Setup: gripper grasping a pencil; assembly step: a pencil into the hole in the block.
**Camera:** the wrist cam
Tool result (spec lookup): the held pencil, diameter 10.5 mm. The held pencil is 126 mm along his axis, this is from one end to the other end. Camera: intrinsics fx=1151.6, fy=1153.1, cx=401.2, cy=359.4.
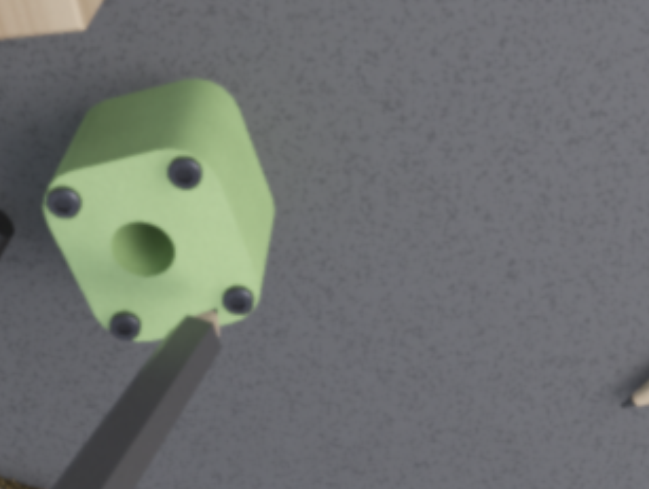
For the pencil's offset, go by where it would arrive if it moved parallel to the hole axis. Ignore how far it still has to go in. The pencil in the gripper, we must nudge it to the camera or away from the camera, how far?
To the camera, 3.6 mm.

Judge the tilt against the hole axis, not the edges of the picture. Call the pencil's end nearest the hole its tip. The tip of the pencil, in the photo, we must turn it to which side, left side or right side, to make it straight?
left

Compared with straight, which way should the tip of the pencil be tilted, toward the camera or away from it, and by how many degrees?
Toward the camera, 10°

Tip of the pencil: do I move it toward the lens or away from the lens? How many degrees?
Toward the lens, 10°

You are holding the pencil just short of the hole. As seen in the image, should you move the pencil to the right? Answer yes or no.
No
